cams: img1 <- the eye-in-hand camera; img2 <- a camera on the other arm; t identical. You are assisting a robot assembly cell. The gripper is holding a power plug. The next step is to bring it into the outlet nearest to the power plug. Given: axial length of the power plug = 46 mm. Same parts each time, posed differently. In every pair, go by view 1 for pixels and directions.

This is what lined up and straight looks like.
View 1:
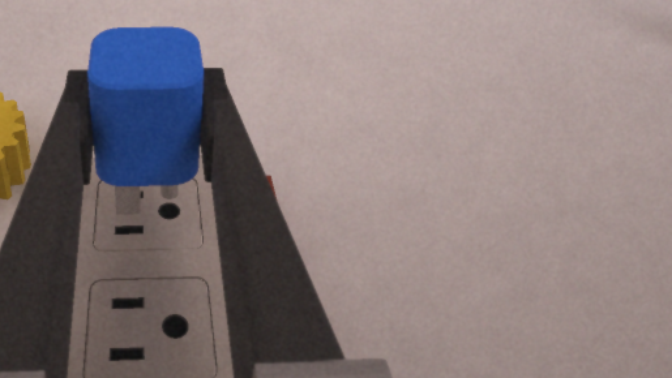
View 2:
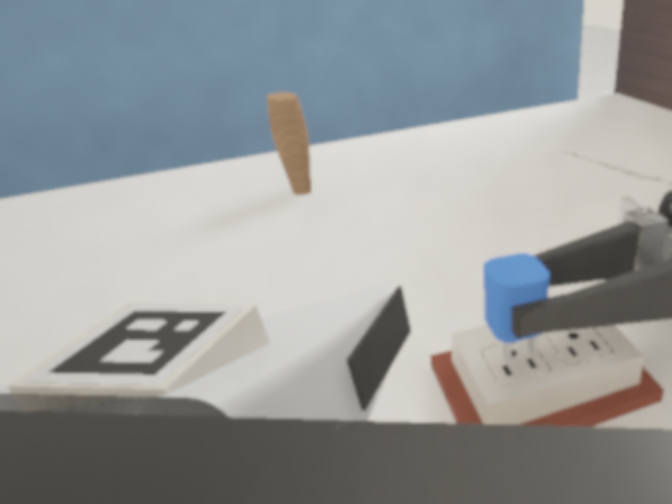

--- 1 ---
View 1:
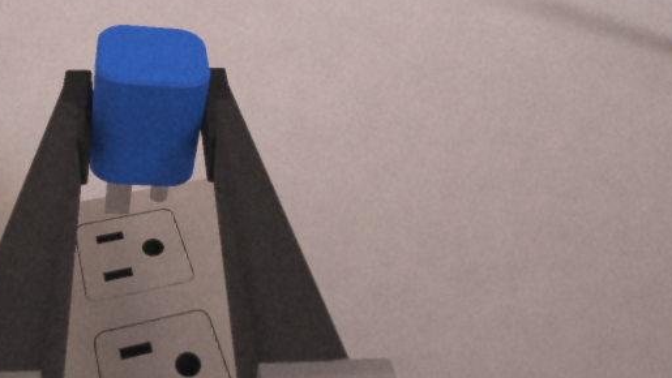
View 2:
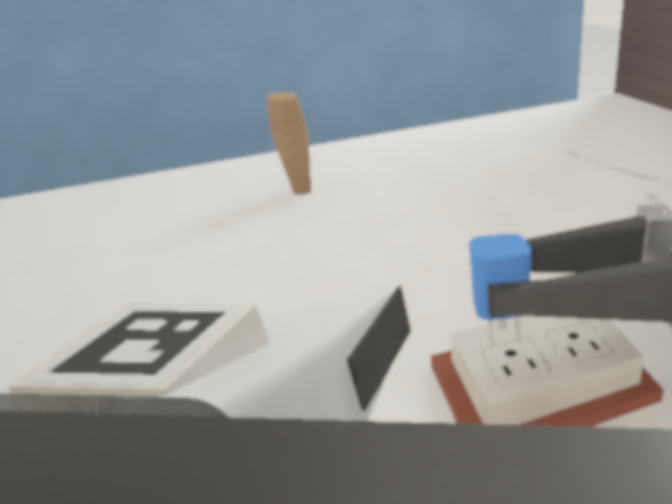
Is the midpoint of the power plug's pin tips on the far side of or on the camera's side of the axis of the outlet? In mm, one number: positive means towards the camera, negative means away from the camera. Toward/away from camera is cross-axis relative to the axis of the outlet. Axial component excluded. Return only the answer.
-5.5
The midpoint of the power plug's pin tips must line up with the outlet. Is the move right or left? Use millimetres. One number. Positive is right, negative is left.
-1.7
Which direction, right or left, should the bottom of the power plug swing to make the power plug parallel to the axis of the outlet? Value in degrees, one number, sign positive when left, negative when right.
-6
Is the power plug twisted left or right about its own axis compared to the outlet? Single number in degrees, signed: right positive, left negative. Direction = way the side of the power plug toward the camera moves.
-12
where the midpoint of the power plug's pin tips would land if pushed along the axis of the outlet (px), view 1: (137, 235)

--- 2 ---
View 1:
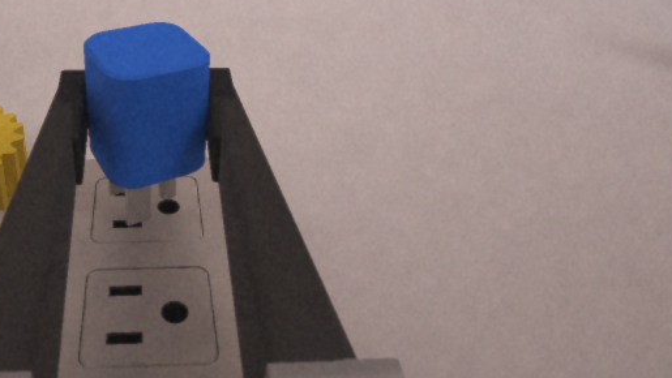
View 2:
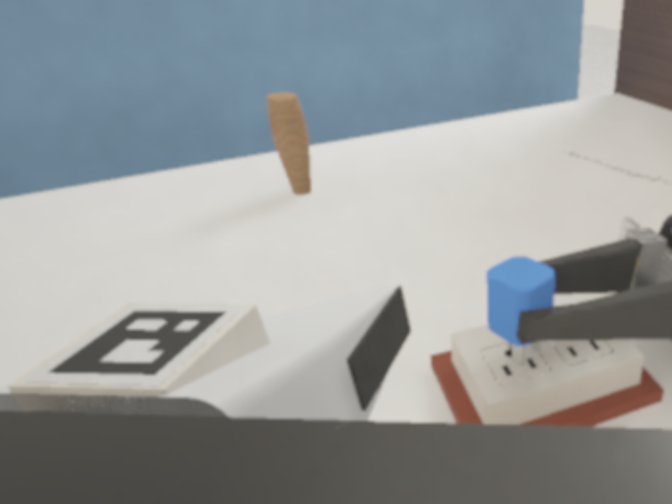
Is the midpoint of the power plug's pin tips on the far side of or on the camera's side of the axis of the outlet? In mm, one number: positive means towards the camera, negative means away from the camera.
+2.4
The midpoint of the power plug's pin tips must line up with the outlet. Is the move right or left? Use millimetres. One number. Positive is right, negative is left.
-0.1
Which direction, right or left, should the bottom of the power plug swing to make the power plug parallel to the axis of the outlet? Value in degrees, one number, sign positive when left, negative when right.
0
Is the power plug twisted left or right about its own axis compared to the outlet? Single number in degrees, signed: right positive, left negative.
+23
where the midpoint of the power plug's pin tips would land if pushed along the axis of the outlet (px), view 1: (147, 213)

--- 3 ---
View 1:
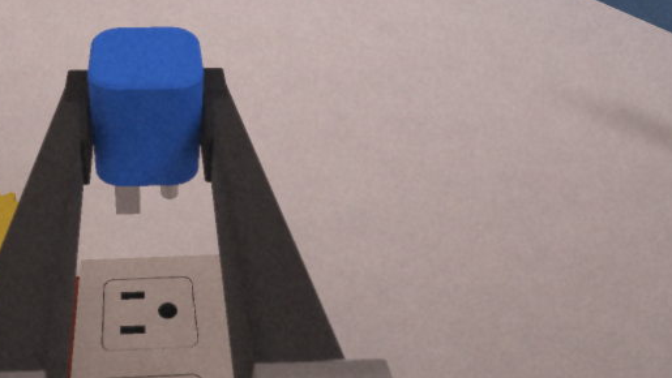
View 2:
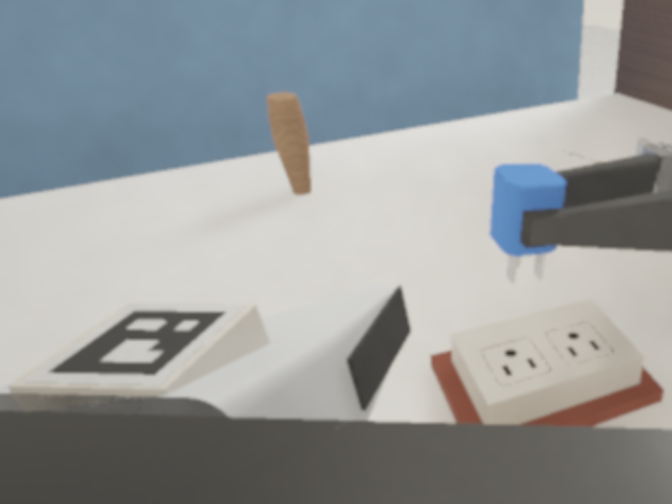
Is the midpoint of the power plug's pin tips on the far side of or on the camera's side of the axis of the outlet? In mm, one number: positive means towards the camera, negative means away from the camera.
+1.8
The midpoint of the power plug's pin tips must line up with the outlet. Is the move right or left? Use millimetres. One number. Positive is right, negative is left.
-0.2
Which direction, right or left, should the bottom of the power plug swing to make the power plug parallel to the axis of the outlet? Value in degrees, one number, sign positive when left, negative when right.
0
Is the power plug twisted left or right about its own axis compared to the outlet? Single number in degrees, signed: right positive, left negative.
-1
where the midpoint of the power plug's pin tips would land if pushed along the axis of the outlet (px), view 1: (149, 316)

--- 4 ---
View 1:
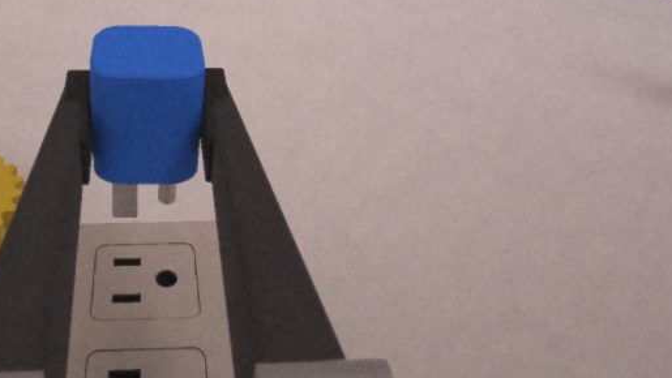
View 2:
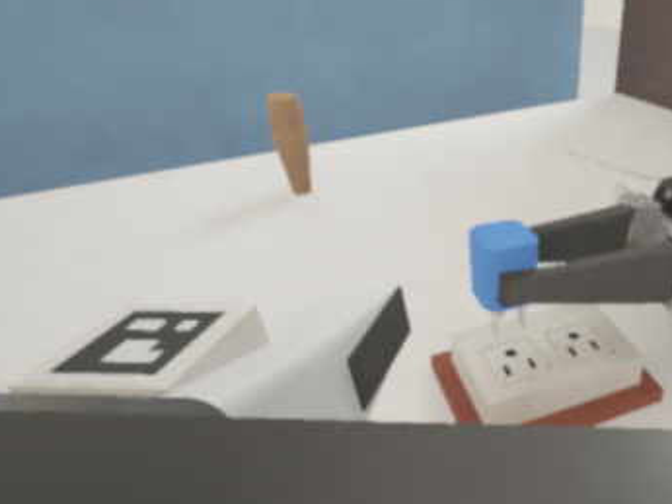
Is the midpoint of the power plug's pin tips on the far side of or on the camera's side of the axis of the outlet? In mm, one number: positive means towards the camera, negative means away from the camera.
-5.5
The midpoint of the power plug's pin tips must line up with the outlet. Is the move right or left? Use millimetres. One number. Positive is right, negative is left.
-0.3
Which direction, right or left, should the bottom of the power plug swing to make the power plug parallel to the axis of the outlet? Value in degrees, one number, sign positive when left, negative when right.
-2
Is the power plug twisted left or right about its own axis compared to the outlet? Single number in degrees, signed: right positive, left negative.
0
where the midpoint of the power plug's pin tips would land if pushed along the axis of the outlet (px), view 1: (146, 263)

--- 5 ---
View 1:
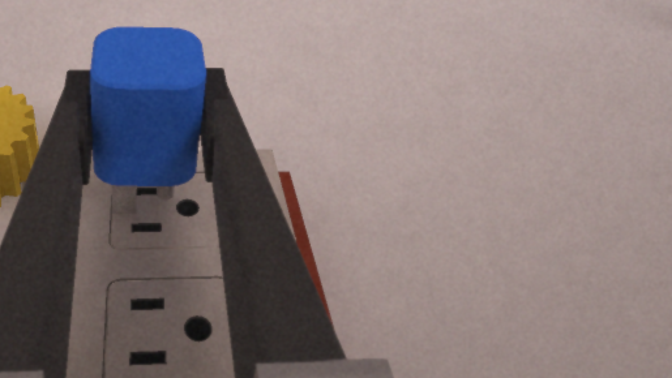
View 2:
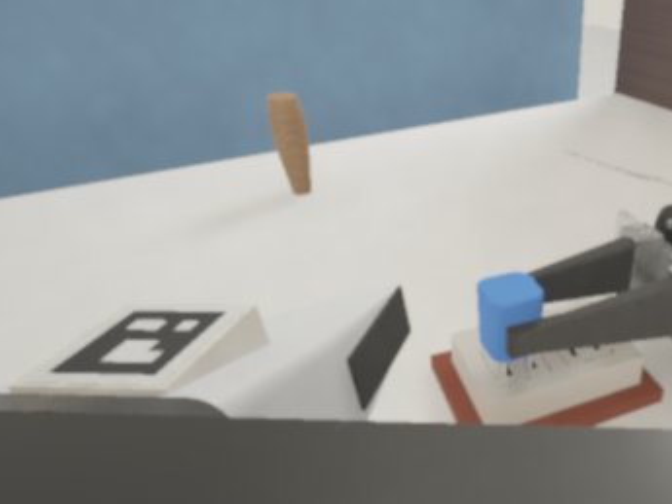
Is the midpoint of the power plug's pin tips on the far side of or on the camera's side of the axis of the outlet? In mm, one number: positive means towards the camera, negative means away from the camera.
-4.5
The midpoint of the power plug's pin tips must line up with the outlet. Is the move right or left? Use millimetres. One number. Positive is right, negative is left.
+5.9
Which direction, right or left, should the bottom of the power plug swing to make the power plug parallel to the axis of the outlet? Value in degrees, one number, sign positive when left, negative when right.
-2
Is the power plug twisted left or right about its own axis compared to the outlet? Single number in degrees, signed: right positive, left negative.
0
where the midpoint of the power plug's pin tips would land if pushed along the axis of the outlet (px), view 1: (143, 195)
